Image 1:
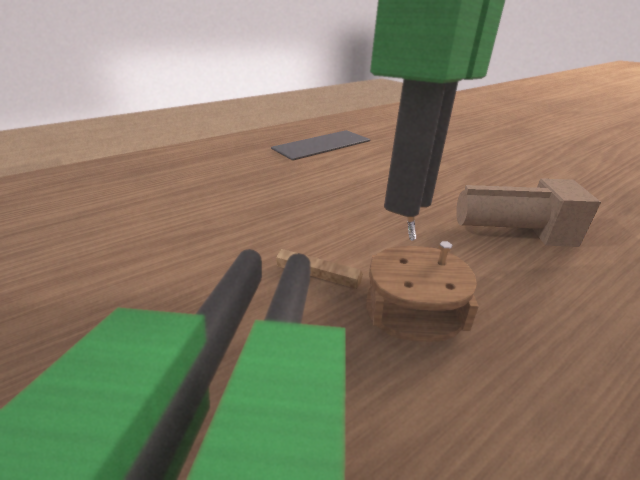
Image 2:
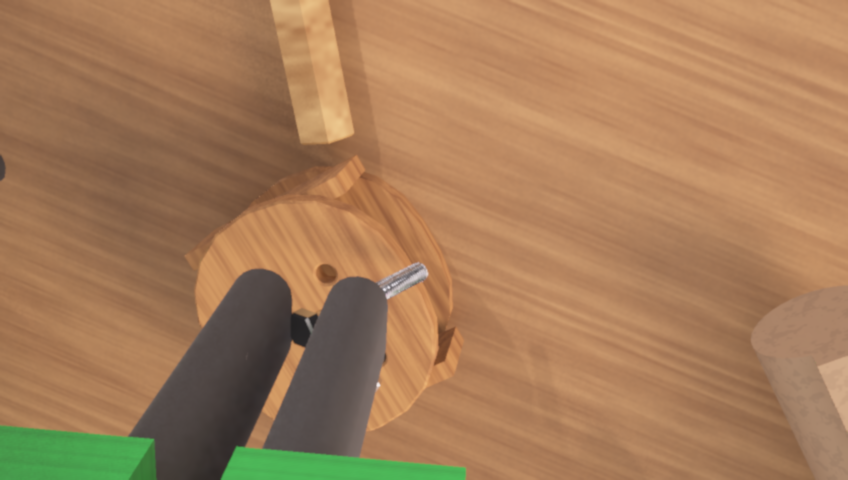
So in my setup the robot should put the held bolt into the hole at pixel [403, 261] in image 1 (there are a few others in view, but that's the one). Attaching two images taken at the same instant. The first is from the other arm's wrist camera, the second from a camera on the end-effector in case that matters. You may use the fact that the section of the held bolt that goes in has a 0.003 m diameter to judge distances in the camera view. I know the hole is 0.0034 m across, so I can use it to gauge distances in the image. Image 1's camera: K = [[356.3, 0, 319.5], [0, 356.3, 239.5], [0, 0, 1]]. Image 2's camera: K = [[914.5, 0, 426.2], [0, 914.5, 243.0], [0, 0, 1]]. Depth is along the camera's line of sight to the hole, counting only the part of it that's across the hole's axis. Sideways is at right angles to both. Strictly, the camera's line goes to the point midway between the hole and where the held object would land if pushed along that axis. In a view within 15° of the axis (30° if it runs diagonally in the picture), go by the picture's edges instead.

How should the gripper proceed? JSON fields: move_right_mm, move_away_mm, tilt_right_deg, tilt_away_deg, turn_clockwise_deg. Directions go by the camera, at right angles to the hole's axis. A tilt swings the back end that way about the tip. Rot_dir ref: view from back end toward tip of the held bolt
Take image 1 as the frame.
{"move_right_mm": -2.1, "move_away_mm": -15.7, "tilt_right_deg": 8, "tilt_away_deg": 26, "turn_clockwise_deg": 0}
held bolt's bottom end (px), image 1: (412, 237)
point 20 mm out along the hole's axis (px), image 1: (410, 220)
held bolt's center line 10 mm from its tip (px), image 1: (411, 225)
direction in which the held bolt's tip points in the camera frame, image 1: [0.25, 0.54, 0.80]
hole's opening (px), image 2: (325, 274)
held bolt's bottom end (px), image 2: (420, 271)
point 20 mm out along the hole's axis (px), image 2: (286, 328)
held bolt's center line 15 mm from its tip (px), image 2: (356, 303)
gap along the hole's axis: 2.3 mm
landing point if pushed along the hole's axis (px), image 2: (422, 266)
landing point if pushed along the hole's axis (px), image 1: (411, 242)

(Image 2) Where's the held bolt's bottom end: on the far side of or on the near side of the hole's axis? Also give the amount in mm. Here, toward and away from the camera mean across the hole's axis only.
9.9 mm to the near side
